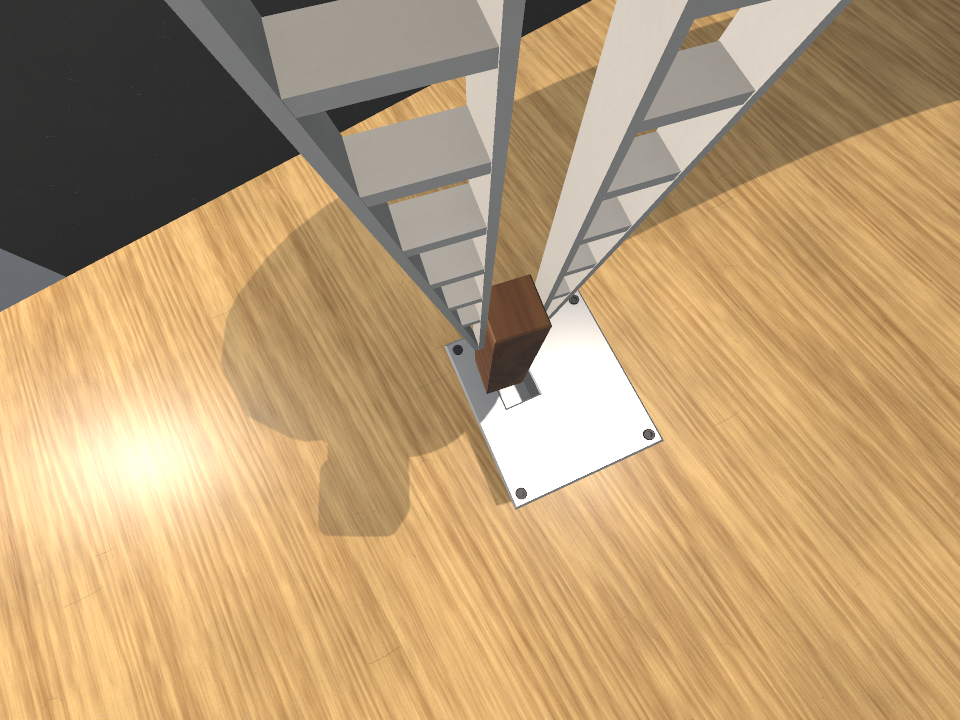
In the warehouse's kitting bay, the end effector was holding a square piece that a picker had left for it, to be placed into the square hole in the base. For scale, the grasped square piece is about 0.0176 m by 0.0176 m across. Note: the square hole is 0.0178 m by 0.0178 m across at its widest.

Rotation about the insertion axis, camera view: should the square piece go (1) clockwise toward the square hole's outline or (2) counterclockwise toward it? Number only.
2
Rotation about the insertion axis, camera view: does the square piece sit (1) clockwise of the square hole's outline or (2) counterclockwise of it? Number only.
1
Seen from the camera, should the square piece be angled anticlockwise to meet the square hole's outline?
Yes
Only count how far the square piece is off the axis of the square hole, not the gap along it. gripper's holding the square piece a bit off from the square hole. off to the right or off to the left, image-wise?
to the left
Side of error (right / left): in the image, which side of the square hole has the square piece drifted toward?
Left
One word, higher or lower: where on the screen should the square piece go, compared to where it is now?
lower
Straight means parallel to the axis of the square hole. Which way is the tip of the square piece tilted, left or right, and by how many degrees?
Left, 3 degrees
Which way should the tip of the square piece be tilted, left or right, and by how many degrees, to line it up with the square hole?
Right, 3 degrees
